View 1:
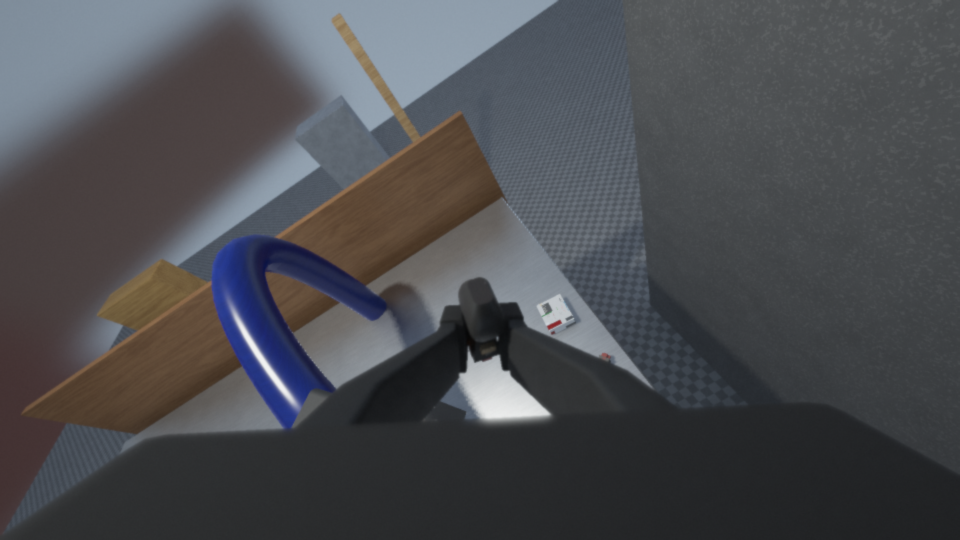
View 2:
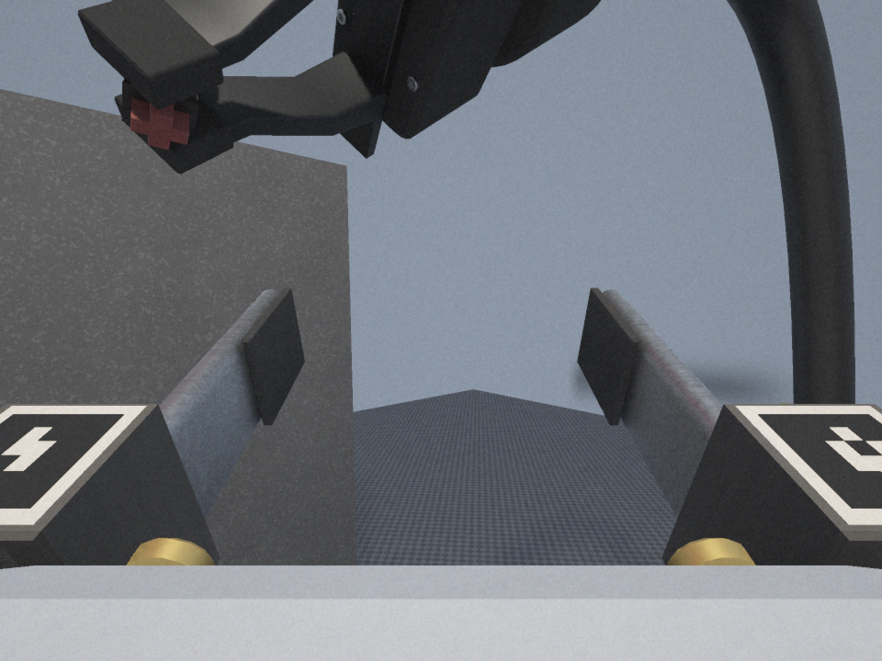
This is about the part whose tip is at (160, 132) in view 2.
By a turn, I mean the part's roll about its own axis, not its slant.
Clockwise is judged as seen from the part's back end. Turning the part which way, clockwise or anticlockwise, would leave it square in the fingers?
clockwise
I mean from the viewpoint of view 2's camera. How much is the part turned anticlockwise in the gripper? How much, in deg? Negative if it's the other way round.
-16
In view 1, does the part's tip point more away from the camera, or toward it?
away
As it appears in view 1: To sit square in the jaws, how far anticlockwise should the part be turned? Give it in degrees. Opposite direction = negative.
-16
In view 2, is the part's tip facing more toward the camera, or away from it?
toward
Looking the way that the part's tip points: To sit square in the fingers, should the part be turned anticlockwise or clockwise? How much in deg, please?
16° clockwise
